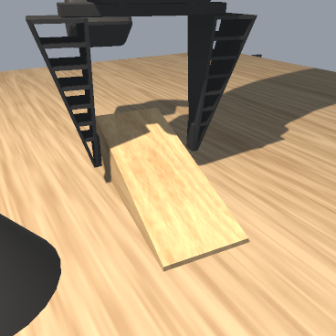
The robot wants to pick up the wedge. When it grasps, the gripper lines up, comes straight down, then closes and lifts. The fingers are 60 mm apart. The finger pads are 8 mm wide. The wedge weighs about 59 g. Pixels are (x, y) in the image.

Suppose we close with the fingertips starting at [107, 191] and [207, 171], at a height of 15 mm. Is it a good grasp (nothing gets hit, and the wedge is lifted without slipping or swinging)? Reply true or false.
true
